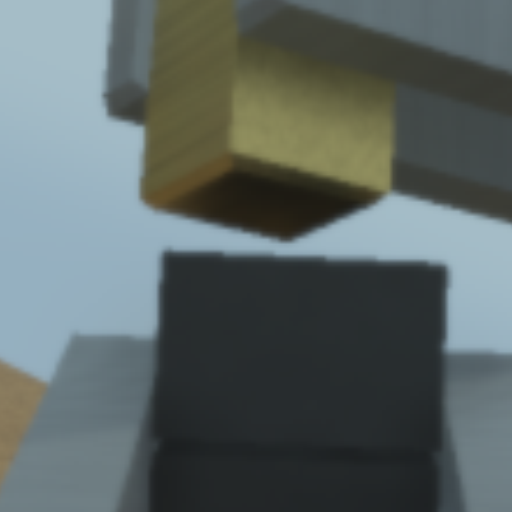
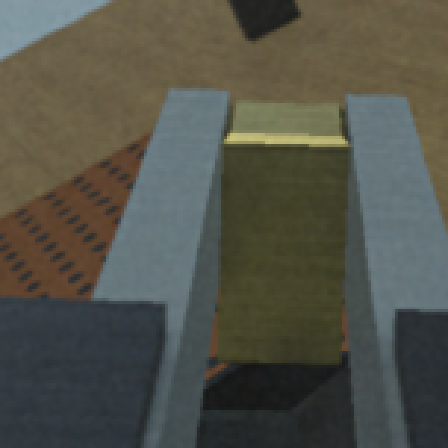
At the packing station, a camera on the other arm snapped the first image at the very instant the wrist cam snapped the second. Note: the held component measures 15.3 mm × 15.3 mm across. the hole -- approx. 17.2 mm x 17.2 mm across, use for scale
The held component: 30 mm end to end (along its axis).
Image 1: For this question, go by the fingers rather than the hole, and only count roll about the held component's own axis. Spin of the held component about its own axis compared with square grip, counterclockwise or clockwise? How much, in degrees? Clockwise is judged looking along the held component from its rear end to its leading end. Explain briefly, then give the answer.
Across its leading end, its midline runs from (192, 190) to (329, 224)
Square in the fingers, that would run from (192, 190) to (329, 224)
So it's rolled about 0°
Answer: 0 degrees
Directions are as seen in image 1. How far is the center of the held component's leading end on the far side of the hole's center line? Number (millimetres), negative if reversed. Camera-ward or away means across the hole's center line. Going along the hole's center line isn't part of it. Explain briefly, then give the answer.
Image 1: leading end at (262, 207), hole at (305, 257)
Image 2: leading end at (279, 341), hole at (269, 382)
Let g be the gap along the axis, d the offset away from image 1's camera, and s the offset to the right in image 1
s ≈ -3.7 mm
In image 1 it looks 3.9 mm out along the axis: 1.0 g - 0.01 d = 3.9
In image 2 it looks 2.4 mm across the axis (right is positive): 0.8 d - 0.6 s = 2.4
Solving: g = 3.9 mm, d = 0.2 mm
Answer: 0.2
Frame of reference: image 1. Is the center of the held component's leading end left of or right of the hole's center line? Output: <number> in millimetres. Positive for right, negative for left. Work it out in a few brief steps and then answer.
Leading end at (262, 207), hole at (305, 257)
Gap along the axis ≈ 3.9 mm
Pushed straight in, it lands at (260, 255)
Its miss has a component of 45.1 px left
Scale that way ≈ 12.08 px/mm
Offset = 45.1 / 12.08 = 3.7 mm
Answer: -3.7
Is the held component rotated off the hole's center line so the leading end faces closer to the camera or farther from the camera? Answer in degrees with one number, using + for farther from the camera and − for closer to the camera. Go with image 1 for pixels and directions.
-17
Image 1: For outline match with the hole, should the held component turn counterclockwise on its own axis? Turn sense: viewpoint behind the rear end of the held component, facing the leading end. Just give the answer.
no
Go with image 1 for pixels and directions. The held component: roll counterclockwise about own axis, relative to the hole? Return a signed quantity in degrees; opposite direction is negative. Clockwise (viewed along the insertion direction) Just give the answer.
31
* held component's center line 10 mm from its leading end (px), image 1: (269, 96)
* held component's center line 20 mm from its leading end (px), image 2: (284, 195)
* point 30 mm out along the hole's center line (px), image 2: (219, 153)
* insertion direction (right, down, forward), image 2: [0.21, 0.98, 0.02]
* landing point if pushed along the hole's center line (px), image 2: (286, 371)
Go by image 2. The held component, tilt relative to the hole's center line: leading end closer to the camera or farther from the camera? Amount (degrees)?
11 degrees farther
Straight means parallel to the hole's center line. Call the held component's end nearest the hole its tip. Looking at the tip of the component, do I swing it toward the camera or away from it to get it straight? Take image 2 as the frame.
Toward
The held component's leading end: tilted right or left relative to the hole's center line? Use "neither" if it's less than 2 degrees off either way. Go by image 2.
left
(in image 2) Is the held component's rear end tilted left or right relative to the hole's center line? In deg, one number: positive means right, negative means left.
13
